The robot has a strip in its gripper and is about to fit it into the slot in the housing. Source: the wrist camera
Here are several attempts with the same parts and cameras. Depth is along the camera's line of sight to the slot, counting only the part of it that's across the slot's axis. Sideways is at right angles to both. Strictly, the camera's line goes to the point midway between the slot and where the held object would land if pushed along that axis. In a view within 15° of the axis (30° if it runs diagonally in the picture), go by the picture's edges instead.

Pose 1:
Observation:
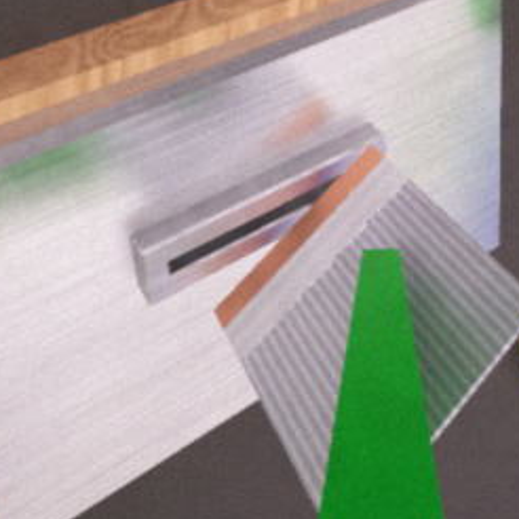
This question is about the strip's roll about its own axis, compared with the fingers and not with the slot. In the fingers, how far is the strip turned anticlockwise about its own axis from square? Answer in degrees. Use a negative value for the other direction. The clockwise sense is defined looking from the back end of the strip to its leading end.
30

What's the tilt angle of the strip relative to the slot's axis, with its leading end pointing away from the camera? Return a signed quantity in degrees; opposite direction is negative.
7

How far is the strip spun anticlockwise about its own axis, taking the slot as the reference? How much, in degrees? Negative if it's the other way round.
29

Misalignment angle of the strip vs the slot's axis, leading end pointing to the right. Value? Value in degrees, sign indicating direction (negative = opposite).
2

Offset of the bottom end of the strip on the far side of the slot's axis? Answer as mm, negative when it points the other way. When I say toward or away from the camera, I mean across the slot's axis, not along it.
3.1
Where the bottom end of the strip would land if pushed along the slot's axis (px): (293, 220)

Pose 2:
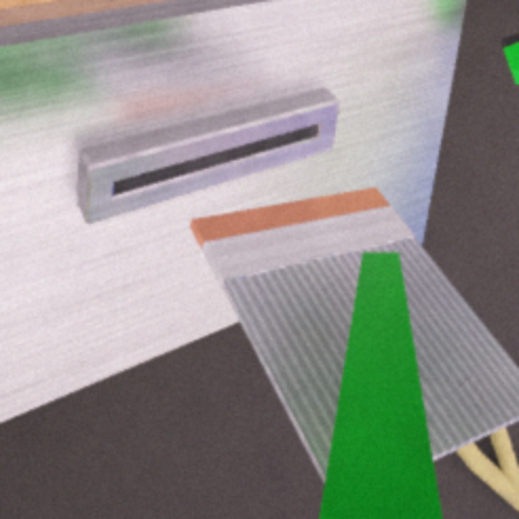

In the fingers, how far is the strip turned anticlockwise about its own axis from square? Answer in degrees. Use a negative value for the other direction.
-20

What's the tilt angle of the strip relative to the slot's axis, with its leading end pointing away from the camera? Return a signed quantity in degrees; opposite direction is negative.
-4

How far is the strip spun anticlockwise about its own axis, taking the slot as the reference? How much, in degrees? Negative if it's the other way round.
-10

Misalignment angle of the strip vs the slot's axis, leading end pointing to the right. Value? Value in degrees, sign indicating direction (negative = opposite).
4

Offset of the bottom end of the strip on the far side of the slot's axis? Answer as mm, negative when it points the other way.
6.6
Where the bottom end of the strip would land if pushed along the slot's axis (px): (261, 169)

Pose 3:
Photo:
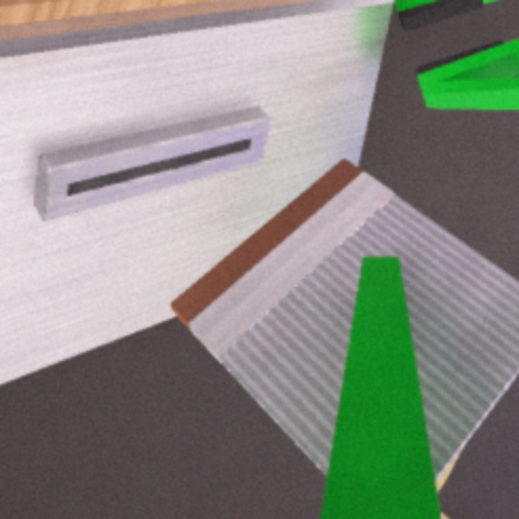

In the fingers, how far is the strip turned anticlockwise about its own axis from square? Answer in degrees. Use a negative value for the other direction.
6

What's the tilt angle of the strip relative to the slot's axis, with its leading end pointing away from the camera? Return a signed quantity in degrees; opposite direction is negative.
-3

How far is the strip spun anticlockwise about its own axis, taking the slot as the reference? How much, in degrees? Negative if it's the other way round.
20

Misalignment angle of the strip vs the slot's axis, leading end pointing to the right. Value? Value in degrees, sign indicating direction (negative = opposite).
-8

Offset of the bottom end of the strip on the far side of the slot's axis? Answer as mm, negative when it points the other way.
-5.2
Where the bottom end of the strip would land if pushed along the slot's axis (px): (179, 124)

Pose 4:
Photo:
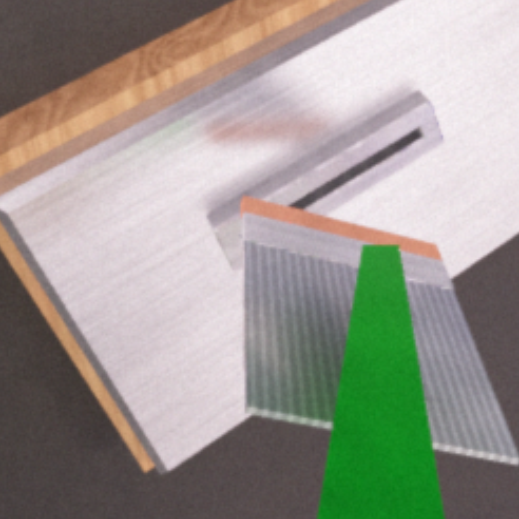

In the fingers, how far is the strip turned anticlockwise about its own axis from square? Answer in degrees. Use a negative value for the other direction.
-23

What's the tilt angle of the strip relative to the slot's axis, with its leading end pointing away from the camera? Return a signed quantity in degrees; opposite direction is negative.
12

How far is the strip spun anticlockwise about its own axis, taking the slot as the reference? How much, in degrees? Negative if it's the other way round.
-41

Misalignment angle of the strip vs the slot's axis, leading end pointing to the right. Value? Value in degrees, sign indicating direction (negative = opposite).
11
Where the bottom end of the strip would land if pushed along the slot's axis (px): (322, 193)

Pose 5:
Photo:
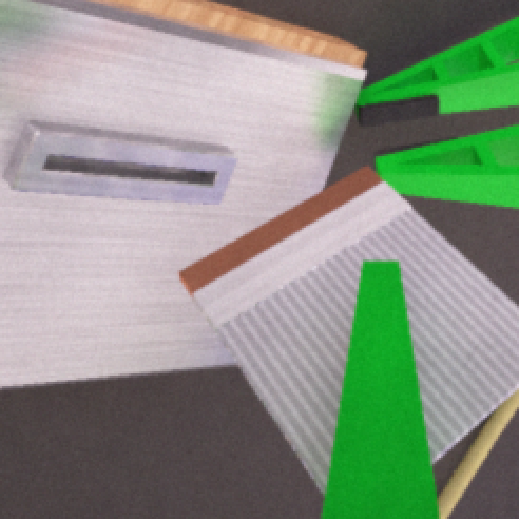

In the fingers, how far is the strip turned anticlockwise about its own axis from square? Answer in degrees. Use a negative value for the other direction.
0

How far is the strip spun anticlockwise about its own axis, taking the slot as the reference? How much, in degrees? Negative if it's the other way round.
35

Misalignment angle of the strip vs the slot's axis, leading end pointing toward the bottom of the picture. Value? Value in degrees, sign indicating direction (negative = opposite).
-7

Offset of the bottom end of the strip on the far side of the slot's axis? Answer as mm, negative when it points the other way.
1.0
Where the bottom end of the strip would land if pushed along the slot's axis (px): (178, 132)

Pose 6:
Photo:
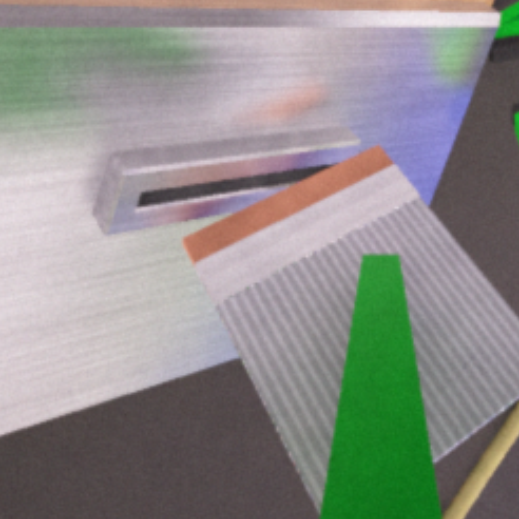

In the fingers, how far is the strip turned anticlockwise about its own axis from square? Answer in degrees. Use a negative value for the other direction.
0

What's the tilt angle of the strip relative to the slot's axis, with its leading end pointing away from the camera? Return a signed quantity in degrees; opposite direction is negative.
-5

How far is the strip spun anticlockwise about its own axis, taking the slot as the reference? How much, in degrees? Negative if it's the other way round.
22

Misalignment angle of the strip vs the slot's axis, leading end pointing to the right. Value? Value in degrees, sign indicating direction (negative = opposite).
5

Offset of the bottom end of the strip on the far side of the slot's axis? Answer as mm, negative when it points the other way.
4.3
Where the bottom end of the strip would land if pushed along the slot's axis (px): (280, 182)

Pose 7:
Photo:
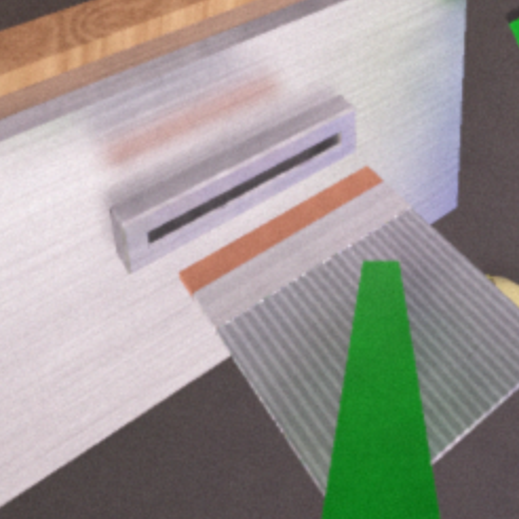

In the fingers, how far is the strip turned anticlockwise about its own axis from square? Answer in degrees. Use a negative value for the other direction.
0

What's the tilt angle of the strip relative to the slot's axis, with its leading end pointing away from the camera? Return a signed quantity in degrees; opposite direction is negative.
0

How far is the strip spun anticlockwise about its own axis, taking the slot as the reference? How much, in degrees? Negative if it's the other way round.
0

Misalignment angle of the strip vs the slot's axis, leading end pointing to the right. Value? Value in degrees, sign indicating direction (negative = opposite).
0

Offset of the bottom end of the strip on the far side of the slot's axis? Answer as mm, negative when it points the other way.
0.0
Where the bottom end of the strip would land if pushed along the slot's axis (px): (252, 185)

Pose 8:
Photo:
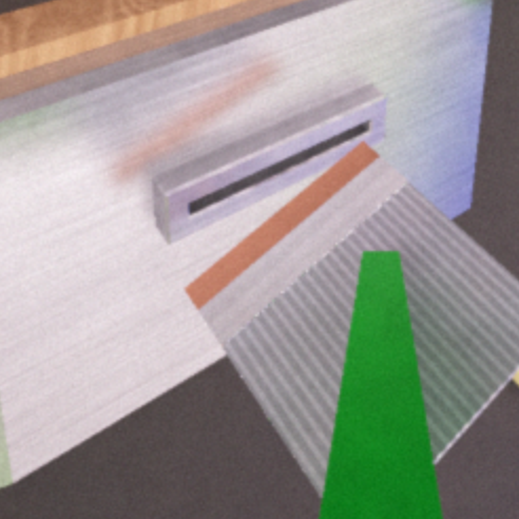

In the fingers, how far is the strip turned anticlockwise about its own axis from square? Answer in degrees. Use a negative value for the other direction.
16

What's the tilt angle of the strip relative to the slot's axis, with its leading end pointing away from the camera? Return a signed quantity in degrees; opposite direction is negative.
0

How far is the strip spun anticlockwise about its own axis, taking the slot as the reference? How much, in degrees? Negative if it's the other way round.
19

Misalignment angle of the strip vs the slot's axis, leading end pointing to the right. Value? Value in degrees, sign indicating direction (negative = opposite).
0

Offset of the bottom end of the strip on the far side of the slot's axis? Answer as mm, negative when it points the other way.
-2.8
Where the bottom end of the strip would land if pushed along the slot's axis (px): (253, 182)
